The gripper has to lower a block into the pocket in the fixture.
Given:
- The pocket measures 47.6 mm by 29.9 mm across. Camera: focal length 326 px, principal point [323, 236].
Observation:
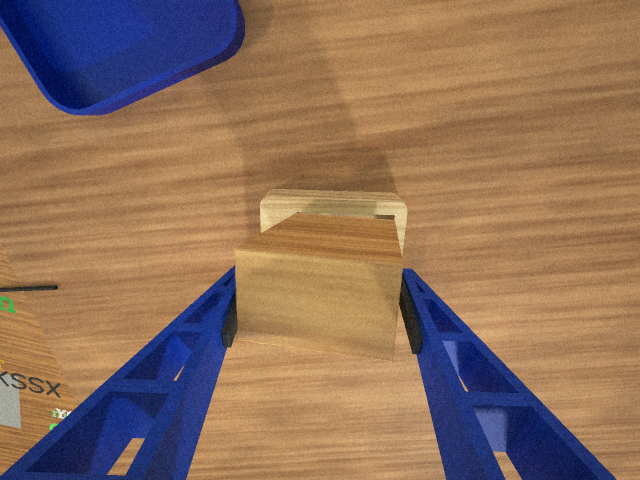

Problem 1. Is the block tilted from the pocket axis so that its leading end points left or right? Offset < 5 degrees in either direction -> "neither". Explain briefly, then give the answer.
Leading end at [342, 245]
50 mm back along its center line: [324, 283]
If it were straight, that would be at [348, 301]
The difference has a component of 21.8 px left
At about 3.01 px/mm, that's 21.8 / 3.01 = 7.2 mm
Its tail end leans asin(7.2 / 50) = 8° that way, so its leading end points right
Answer: Right
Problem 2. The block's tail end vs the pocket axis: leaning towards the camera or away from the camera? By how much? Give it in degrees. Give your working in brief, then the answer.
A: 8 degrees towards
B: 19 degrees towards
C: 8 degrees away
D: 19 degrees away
Leading end at [342, 245]
50 mm back along its center line: [324, 283]
If it were straight, that would be at [348, 301]
The difference has a component of 19.4 px towards the camera
At about 2.65 px/mm, that's 19.4 / 2.65 = 7.3 mm
Its tail end leans asin(7.3 / 50) = 8° that way, so its leading end points away from the camera
Answer: A
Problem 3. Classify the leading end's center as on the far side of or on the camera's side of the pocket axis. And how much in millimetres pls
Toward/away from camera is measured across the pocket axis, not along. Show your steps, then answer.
Leading end at [342, 245], pocket at [344, 242]
Gap along the axis ≈ 7.9 mm
Pushed straight in, it lands at [341, 239]
Its miss has a component of 2.6 px towards the camera
Scale that way ≈ 1.86 px/mm
Offset = 2.6 / 1.86 = 1.4 mm
Answer: 1.4 mm to the camera's side
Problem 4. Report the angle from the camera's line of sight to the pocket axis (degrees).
21
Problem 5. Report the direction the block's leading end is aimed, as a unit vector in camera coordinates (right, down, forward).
[0.18, -0.22, 0.96]
